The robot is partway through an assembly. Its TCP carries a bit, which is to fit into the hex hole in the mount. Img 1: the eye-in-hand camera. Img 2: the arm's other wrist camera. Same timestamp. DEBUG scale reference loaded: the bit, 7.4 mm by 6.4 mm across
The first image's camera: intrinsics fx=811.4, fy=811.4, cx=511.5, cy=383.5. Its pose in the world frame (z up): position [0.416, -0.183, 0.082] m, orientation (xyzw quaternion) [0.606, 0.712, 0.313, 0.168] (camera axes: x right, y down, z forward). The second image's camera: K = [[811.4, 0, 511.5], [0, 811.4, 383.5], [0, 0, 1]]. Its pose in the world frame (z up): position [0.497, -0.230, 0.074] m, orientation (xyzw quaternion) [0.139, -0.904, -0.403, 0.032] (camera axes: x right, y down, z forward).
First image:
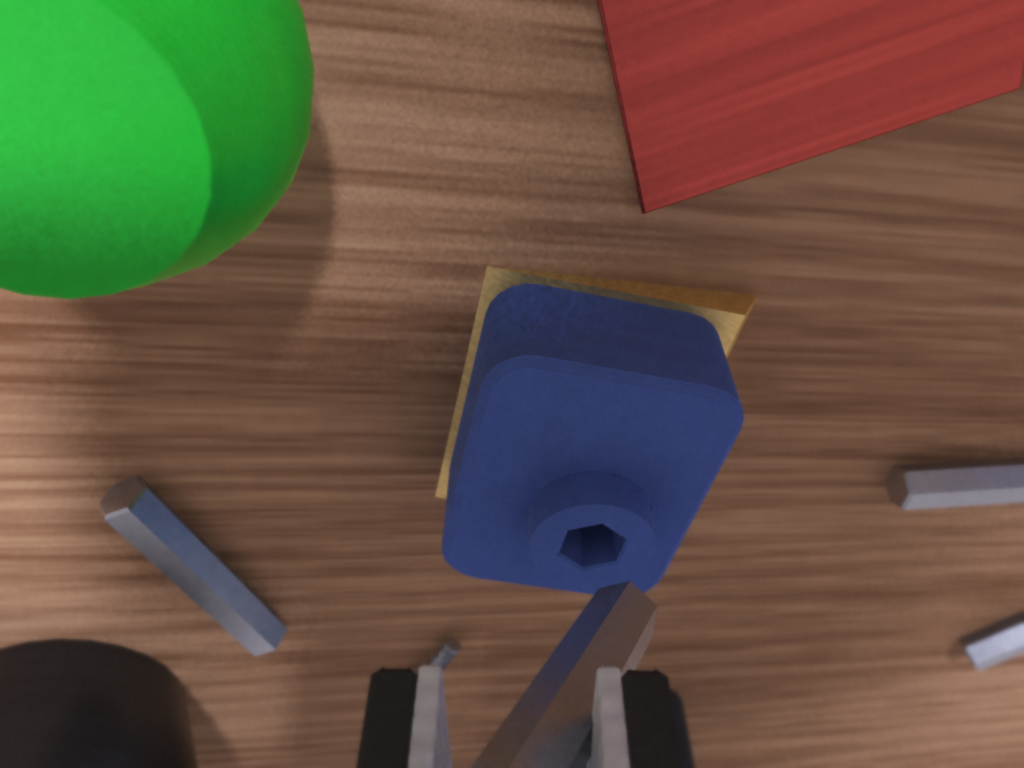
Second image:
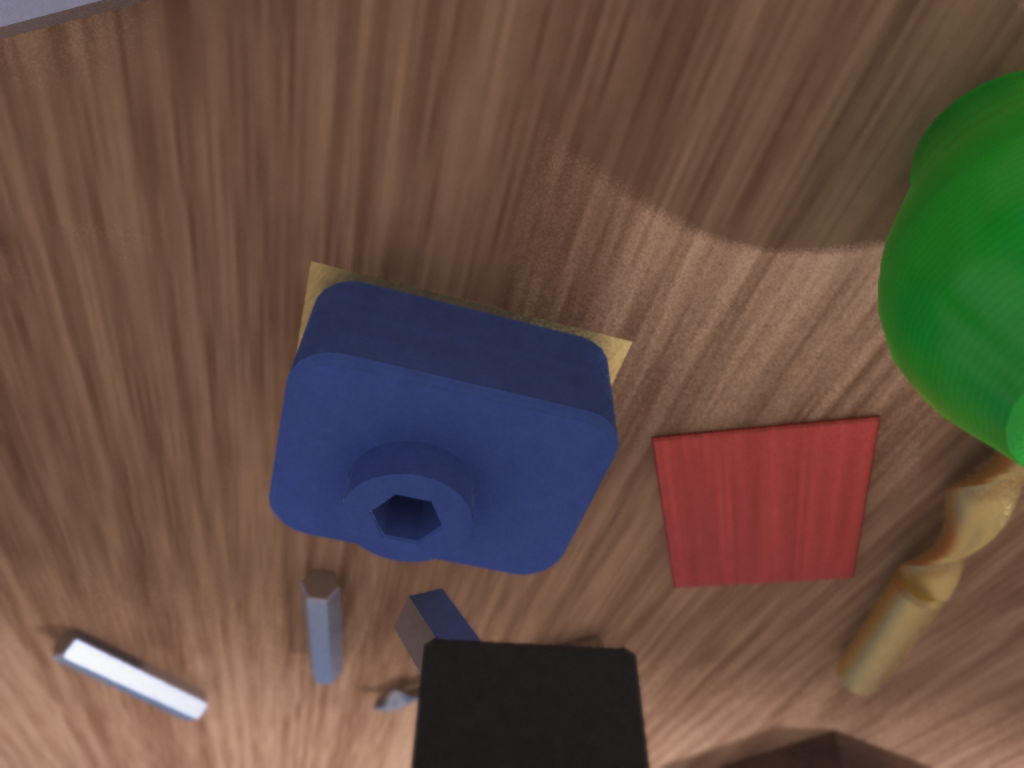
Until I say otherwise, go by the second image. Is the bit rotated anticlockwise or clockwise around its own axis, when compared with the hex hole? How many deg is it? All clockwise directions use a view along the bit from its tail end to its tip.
12° anticlockwise
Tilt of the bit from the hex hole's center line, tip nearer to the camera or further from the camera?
further
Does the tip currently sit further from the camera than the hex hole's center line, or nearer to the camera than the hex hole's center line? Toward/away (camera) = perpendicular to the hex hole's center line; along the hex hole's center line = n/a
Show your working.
The second image: tip at [425, 616], hex hole at [406, 520]
The first image: tip at [626, 610], hex hole at [592, 547]
Let g be the gap along the axis, d the offset away from the second image's camera, and s the offset to the right in the second image
s ≈ 3.4 mm
In the second image it looks 9.9 mm out along the axis: 0.76 g + 0.65 d - 0.02 s = 9.9
In the first image it looks 3.1 mm across the axis (right is positive): 0.98 d + 0.19 s = 3.1
Solving: g = 11.0 mm, d = 2.5 mm
=> further
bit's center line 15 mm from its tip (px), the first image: [580, 686]
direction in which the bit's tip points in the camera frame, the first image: [0.41, -0.21, 0.89]
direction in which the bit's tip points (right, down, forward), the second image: [-0.42, -0.24, 0.88]
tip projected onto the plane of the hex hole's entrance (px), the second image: [434, 536]
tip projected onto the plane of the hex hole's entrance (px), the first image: [617, 530]
